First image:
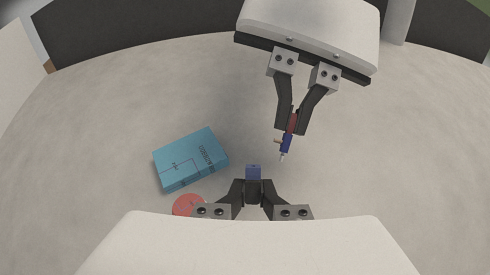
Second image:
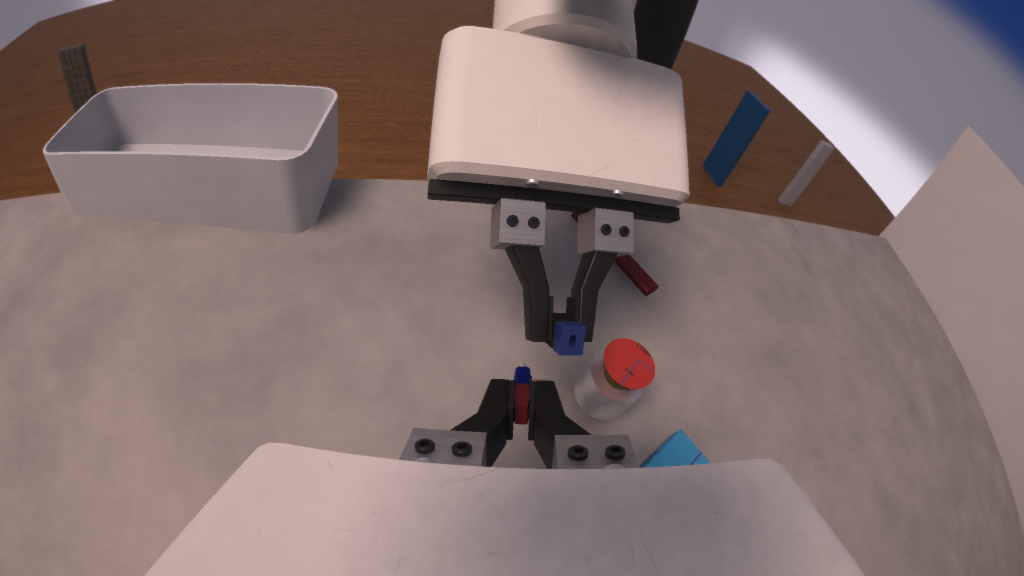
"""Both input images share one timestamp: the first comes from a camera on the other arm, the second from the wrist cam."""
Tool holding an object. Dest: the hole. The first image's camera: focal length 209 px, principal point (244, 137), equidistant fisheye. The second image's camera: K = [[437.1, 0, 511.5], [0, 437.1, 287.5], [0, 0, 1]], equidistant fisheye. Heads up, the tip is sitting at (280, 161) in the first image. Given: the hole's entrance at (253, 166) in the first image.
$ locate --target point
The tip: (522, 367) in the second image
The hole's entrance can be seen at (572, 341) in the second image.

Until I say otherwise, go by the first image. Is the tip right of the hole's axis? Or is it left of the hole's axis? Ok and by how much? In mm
right, 17.3 mm

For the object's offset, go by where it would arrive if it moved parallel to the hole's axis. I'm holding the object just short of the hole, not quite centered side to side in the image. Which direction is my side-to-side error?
Rightward.

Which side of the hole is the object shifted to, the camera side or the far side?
The far side, 10.8 mm.

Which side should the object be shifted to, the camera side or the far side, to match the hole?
The camera side, 10.8 mm.

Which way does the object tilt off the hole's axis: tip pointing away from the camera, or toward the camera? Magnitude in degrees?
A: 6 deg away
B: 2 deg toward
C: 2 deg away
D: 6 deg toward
D

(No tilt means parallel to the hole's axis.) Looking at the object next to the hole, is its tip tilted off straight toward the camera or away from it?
Its tip is tilted off toward the camera.

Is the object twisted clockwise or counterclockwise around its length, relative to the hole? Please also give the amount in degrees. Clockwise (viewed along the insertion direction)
counterclockwise, 4 deg

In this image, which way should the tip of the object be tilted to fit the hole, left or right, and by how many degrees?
Right, 14 degrees

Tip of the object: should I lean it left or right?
Right.
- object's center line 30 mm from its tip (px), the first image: (292, 118)
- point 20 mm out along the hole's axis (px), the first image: (253, 133)
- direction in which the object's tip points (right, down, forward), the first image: [-0.27, 0.96, -0.01]
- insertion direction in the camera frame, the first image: [-0.01, 1.00, 0.07]
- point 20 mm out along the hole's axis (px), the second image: (594, 358)
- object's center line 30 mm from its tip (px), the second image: (521, 409)
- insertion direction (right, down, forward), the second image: [-0.23, -0.17, 0.96]
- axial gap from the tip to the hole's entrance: 1.2 mm
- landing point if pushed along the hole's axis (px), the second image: (522, 366)
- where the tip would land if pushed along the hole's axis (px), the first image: (280, 163)

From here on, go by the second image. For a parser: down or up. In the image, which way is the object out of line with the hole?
down

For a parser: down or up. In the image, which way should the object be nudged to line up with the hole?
up
